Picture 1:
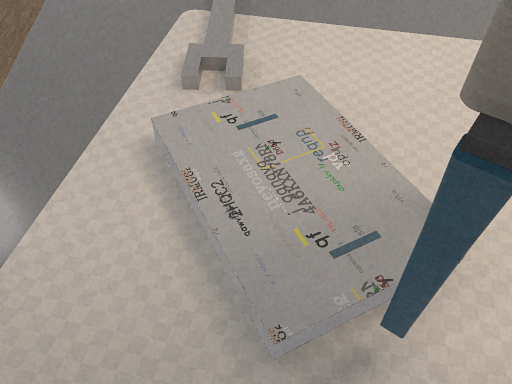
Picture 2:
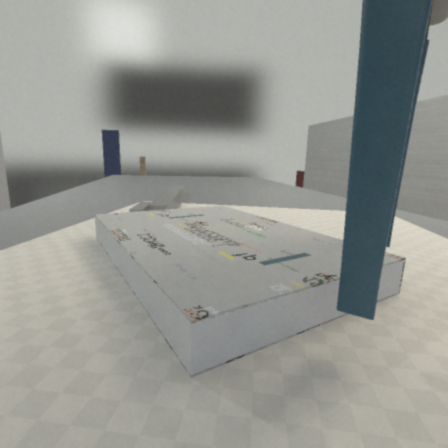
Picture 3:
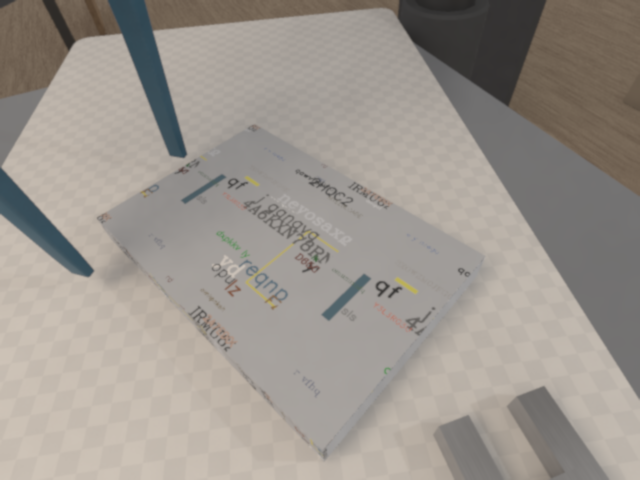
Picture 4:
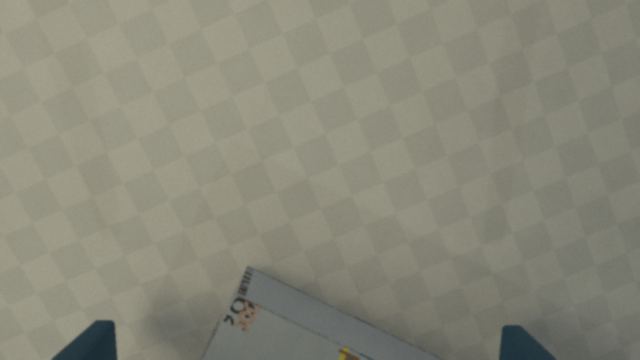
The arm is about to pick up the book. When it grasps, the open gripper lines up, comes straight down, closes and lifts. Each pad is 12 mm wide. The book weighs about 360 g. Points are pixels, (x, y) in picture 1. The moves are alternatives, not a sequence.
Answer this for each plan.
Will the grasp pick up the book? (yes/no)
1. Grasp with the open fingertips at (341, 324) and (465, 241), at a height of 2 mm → no
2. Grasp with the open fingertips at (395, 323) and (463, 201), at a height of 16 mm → no
